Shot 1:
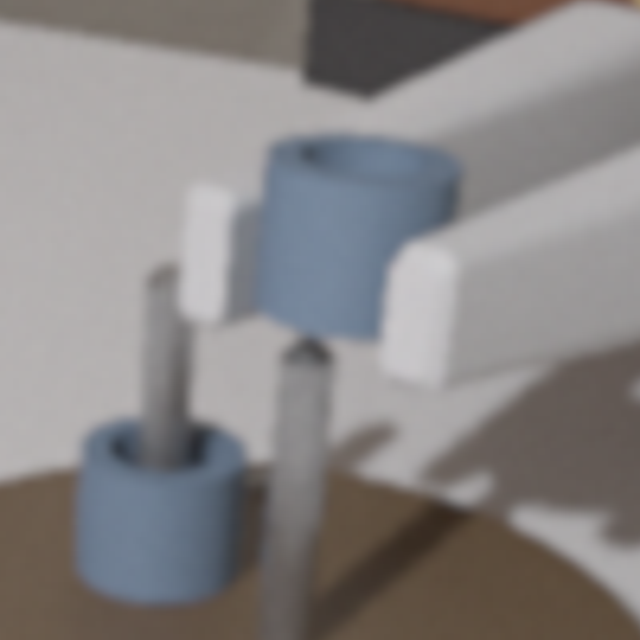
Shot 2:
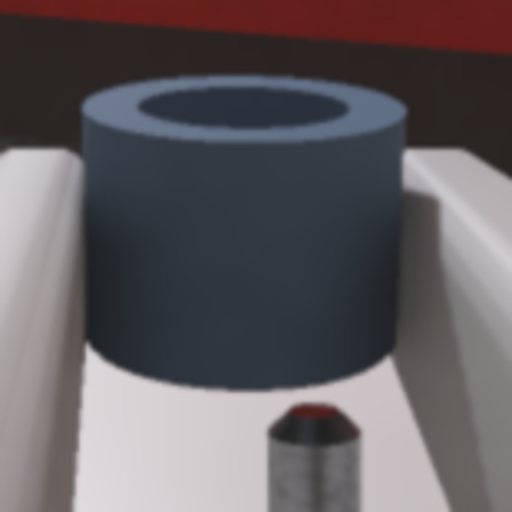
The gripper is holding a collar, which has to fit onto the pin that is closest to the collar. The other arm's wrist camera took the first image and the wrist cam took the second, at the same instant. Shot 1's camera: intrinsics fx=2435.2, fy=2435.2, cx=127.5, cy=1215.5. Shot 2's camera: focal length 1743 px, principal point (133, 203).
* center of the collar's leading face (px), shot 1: (347, 311)
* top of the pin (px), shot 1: (309, 342)
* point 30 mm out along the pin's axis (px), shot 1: (336, 40)
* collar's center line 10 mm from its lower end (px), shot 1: (358, 210)
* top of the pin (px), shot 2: (314, 409)
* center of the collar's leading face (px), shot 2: (239, 337)
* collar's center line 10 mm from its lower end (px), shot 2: (242, 185)
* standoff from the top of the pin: 5 mm
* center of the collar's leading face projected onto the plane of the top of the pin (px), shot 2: (240, 409)
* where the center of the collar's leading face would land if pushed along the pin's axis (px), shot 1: (343, 356)
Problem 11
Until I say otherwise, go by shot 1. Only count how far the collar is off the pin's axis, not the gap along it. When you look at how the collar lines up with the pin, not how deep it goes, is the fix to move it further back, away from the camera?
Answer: Yes
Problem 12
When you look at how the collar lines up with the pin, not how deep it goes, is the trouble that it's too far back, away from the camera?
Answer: No
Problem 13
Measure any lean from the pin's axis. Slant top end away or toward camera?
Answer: toward
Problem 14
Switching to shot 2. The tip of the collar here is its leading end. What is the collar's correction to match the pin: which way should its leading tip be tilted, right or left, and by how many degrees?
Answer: Right, 2 degrees
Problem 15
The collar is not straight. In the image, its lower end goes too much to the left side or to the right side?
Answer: left
